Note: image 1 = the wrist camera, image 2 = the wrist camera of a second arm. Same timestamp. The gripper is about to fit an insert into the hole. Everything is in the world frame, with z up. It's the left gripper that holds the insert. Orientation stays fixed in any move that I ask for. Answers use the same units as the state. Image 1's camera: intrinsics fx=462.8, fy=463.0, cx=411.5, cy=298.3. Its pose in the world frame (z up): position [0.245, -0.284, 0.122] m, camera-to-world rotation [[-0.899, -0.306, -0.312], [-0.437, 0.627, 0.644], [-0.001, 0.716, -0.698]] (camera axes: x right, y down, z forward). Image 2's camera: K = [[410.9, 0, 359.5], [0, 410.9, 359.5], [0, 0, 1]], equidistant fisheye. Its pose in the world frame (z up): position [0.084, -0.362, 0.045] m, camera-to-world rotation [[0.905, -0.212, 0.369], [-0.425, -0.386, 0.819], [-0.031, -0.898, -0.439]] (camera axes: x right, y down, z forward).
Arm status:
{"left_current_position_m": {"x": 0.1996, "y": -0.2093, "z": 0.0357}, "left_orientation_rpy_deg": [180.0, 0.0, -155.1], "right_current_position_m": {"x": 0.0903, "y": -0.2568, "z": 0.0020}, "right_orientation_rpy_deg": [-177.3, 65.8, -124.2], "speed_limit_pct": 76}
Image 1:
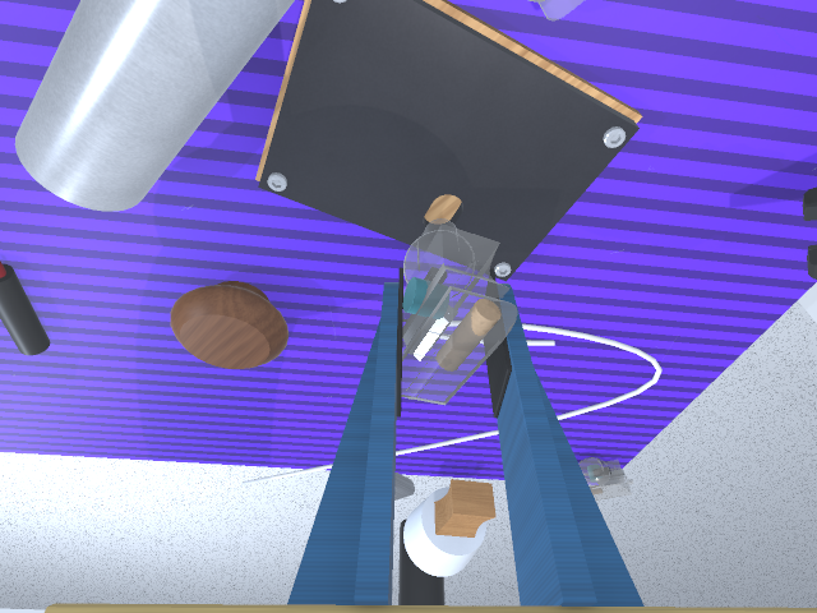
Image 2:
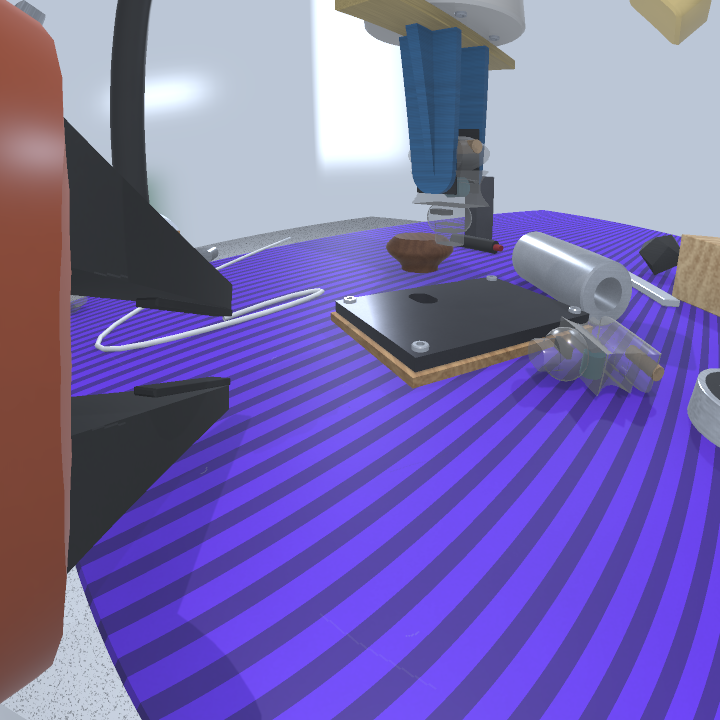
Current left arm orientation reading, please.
[180.0, 0.0, -155.1]
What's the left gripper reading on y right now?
-0.2093
